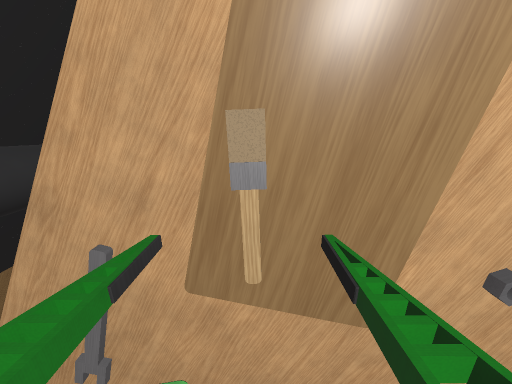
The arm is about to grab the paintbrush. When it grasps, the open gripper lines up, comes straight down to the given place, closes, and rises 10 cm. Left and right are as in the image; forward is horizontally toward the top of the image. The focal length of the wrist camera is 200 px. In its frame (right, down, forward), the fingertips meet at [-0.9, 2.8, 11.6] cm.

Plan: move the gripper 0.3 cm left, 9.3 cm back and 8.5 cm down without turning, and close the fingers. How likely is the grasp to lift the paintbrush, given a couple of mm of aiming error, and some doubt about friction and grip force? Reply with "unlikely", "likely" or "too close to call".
likely

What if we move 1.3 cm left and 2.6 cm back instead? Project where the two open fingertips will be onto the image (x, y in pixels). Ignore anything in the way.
[147, 278] and [297, 278]

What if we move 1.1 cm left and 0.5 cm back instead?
[143, 248] and [301, 248]
